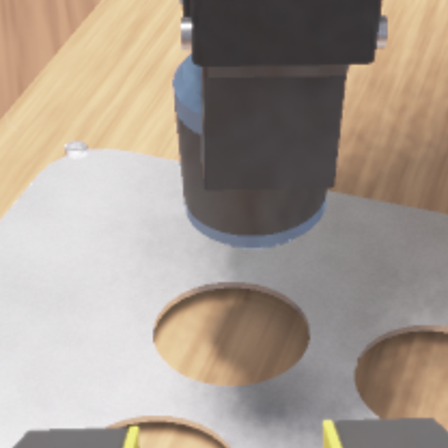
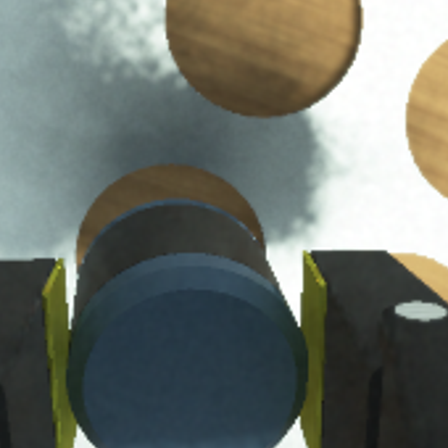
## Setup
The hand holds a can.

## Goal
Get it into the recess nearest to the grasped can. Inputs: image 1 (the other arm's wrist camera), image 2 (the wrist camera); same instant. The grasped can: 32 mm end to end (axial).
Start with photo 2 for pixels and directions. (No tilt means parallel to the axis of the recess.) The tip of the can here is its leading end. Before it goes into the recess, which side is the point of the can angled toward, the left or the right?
It's angled toward the left.

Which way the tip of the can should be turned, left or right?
It should be turned to the right.

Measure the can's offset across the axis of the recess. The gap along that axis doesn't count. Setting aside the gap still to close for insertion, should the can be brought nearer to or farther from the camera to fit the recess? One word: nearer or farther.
farther

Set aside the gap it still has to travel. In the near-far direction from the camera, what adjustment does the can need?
Move it farther from the camera.

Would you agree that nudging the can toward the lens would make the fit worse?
Yes

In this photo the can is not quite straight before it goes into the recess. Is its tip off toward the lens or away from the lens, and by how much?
Toward the lens, 3°

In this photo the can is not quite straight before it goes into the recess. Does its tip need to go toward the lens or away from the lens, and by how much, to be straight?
Away from the lens, 3°
